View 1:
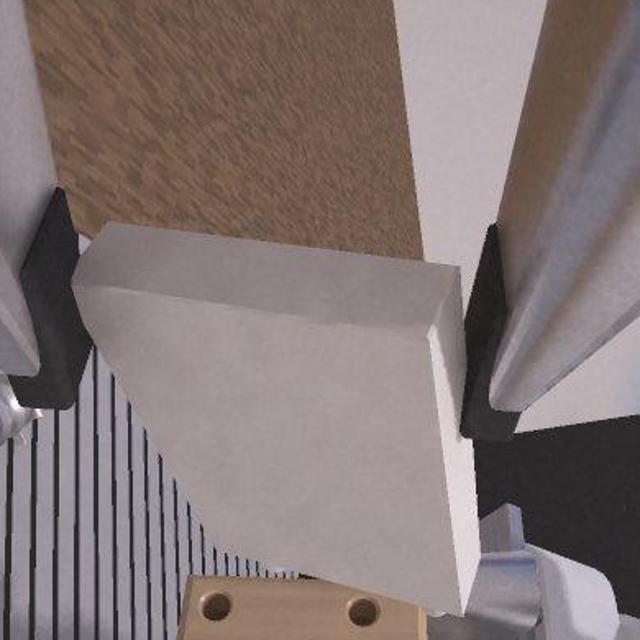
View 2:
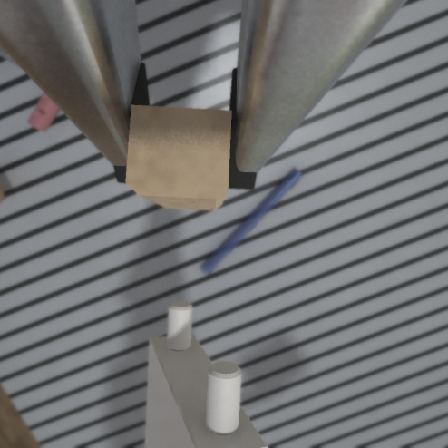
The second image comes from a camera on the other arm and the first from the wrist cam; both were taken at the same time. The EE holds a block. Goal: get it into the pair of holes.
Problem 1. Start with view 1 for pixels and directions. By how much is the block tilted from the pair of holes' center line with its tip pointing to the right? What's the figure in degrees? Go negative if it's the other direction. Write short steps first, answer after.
Tip at (354, 581)
50 mm back along its center line: (301, 426)
If it were straight, that would be at (361, 426)
The difference has a component of 59.7 px to the left
At about 6.84 px/mm, that's 59.7 / 6.84 = 8.7 mm
Its back end leans asin(8.7 / 50) = 10° that way, so its tip points to the right
=> 10
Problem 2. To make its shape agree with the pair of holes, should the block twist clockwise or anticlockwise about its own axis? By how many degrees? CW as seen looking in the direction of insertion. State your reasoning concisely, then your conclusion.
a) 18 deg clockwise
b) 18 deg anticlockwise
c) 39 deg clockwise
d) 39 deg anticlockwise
Across its tip, its midline runs from (265, 557) to (450, 607)
Matched to the pair of holes, that would run from (257, 585) to (454, 576)
So it's rolled about 18° clockwise
=> b
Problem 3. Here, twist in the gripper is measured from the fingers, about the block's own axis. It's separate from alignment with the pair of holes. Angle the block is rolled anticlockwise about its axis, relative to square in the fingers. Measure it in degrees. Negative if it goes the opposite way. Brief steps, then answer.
Across its tip, its midline runs from (265, 557) to (450, 607)
Square in the fingers, that would run from (257, 585) to (454, 576)
So it's rolled about 18° clockwise
=> -18
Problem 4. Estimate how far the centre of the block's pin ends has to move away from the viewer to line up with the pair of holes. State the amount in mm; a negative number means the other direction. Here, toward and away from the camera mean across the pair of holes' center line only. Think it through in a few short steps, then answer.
View 1: tip at (354, 581), pair of holes at (289, 608)
View 2: tip at (199, 330), pair of holes at (182, 205)
Let g be the gap along the axis, d the offset away from view 1's camera, and s the offset to the right in view 1
s ≈ 13.6 mm
In view 1 it looks 3.6 mm out along the axis: 0.41 g + 0.91 d - 0.08 s = 3.6
In view 2 it looks 26.0 mm out along the axis: 1.0 g + 0.01 d - 0.05 s = 26.0
Solving: g = 26.7 mm, d = -6.9 mm
=> 6.9
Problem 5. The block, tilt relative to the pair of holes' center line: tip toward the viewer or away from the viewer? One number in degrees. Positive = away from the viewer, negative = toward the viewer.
-1
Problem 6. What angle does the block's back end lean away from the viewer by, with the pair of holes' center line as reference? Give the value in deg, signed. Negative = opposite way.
1
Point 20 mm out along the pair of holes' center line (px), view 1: (285, 566)
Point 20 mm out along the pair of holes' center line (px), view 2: (178, 287)
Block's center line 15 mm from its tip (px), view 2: (195, 399)
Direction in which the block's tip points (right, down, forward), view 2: [0.05, -1.00, -0.05]
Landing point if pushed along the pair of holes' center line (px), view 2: (205, 203)
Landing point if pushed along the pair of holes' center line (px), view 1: (351, 636)
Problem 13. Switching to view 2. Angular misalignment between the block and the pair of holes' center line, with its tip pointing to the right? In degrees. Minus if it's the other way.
0
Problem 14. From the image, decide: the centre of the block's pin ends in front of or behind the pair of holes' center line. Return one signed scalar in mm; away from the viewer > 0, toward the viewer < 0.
-14.4
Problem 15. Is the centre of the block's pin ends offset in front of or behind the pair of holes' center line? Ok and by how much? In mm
14.4 mm in front
